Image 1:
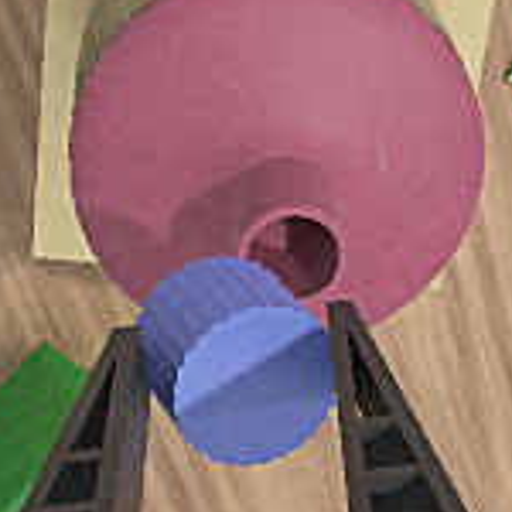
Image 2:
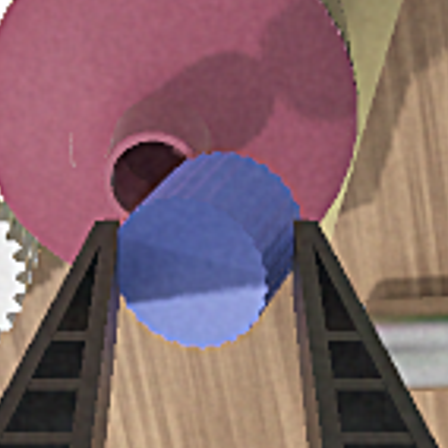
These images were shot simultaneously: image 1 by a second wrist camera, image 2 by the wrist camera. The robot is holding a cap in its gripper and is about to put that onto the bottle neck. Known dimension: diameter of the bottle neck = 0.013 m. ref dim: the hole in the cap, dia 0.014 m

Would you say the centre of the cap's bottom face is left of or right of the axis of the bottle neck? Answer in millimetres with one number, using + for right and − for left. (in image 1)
-9.7
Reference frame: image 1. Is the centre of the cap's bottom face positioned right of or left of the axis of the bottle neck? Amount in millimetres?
9.7 mm left
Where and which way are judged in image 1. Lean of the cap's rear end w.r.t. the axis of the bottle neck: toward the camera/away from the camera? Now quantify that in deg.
2.3° toward
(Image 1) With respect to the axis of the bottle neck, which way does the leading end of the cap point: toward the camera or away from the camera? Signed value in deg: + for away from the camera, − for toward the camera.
2.3
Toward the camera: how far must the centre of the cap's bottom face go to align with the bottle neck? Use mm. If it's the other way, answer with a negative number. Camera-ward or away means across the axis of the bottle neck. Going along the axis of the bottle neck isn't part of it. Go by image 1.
0.4
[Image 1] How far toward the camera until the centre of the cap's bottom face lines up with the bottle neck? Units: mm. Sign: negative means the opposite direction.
0.4
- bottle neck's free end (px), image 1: [293, 258]
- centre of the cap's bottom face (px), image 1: [213, 333]
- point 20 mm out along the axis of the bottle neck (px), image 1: [308, 345]
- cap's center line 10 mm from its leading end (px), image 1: [245, 372]
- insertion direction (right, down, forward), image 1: [-0.05, -0.49, 0.87]
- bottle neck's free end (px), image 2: [153, 181]
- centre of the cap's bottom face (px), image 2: [229, 224]
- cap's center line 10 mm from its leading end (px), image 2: [199, 259]
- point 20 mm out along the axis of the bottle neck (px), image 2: [140, 245]
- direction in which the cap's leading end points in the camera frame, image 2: [0.34, -0.39, 0.86]
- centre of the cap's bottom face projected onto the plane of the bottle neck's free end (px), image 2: [232, 180]
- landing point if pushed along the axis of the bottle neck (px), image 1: [208, 272]
